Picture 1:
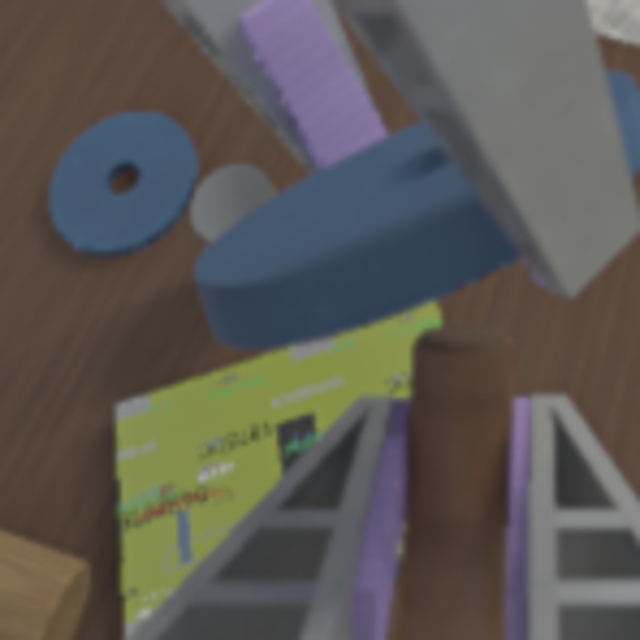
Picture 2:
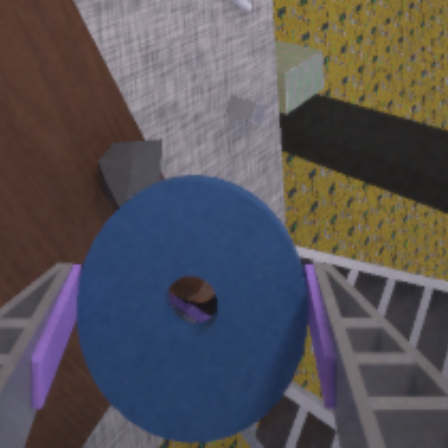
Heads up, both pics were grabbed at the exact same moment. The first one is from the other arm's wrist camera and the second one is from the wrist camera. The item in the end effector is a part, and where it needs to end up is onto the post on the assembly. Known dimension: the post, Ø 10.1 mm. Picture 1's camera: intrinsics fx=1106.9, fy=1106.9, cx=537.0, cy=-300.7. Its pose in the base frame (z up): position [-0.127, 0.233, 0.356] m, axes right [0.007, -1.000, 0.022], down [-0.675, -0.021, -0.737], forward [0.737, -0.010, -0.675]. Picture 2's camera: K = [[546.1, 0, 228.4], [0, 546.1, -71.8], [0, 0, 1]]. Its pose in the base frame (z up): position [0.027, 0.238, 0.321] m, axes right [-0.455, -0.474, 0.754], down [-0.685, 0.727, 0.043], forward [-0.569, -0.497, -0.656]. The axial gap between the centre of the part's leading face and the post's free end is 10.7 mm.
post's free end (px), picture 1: (464,333)
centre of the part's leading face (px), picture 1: (440,219)
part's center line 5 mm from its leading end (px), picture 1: (423,168)
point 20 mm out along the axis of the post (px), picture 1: (471,115)
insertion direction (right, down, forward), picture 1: [-0.02, 0.95, -0.32]
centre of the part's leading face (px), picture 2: (194,293)
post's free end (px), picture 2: (184,270)
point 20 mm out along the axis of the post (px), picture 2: (173,263)
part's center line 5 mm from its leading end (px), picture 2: (190,305)
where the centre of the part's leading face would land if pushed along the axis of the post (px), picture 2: (198,295)
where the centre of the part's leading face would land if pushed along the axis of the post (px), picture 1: (435,345)
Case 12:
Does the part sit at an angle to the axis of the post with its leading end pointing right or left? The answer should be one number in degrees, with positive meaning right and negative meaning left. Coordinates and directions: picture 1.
22.4
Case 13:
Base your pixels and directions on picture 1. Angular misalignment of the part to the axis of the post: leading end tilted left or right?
right
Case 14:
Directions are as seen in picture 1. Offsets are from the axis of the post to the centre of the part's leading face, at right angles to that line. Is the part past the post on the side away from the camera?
No
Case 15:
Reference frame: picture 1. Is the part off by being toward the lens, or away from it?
Toward the lens, 5.0 mm.
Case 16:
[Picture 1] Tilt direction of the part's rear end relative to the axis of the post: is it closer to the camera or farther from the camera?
closer
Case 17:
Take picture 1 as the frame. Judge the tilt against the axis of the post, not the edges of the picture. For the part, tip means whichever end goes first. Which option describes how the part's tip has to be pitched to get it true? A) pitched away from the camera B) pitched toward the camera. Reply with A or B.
B
